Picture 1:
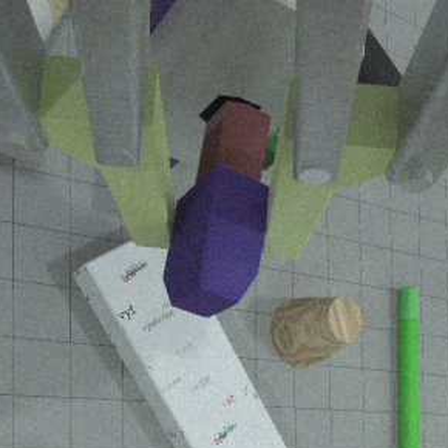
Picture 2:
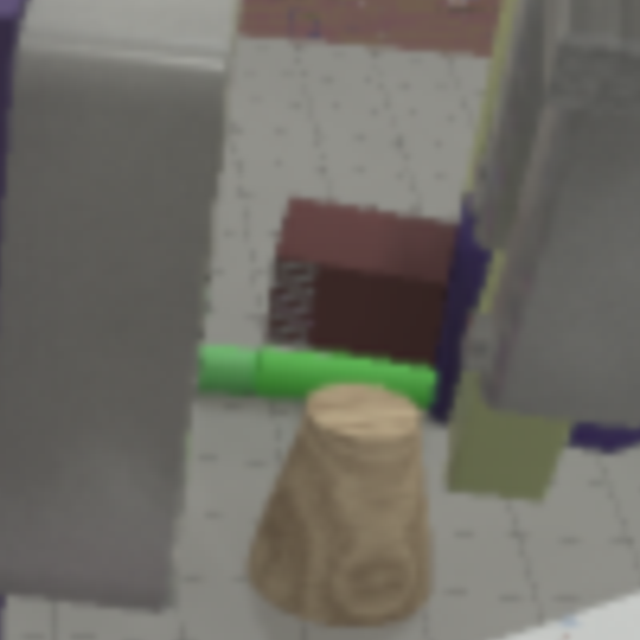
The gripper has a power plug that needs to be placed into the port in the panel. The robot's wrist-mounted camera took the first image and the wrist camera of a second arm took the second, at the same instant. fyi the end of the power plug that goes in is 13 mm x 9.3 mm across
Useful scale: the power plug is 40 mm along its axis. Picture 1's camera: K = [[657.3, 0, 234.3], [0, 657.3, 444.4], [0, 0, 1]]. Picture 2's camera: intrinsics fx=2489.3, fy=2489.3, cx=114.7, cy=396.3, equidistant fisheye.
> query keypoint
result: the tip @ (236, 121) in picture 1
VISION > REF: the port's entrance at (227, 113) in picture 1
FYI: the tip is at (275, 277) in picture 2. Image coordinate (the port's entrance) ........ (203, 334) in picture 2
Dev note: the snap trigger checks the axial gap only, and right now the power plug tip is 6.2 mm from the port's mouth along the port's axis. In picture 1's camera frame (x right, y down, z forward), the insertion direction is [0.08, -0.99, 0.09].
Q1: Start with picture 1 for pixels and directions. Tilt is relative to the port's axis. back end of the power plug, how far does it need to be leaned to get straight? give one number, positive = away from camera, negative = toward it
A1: +2.9°

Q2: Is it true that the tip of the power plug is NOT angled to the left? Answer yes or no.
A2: yes

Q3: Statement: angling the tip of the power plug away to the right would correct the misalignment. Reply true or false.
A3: false

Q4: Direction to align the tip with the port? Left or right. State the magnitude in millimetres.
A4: Left, 2.0 mm

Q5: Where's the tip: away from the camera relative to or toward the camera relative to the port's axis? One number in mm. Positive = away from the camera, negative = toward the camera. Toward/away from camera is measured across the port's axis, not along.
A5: -7.8

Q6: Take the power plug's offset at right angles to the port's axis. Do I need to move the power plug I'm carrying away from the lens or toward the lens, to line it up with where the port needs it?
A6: I need to move it away from the lens.
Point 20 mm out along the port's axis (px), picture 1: (220, 201)
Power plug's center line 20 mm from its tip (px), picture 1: (220, 210)
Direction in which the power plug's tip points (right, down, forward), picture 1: [0.16, -0.98, 0.14]
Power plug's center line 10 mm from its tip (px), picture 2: (380, 294)
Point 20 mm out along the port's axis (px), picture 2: (408, 358)
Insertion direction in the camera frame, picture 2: [-0.99, -0.12, 0.04]
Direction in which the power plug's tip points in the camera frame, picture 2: [-0.98, -0.16, 0.13]
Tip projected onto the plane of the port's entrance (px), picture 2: (210, 270)
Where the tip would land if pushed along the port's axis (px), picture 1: (238, 92)
